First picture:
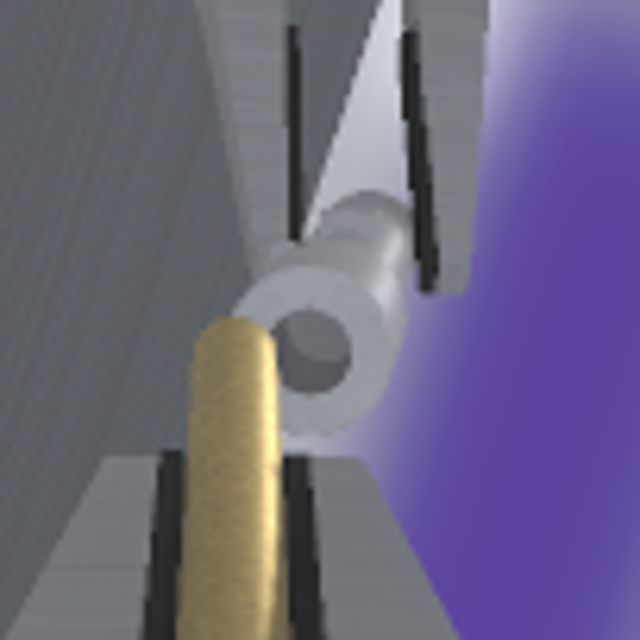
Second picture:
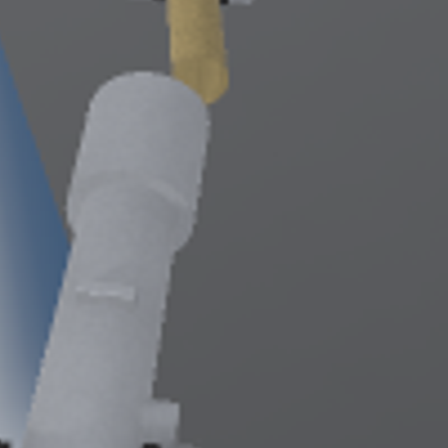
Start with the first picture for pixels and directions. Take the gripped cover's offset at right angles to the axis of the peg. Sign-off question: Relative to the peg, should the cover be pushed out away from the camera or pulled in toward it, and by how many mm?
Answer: In toward the camera, 1.9 mm
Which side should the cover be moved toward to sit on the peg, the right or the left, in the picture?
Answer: left
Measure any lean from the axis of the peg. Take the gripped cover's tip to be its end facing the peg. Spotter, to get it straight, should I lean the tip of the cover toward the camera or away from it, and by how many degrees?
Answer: Away from the camera, 10°
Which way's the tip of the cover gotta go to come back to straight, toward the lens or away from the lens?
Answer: Away
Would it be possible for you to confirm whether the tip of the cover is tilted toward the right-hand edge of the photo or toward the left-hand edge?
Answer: It is tilted toward the left-hand edge.
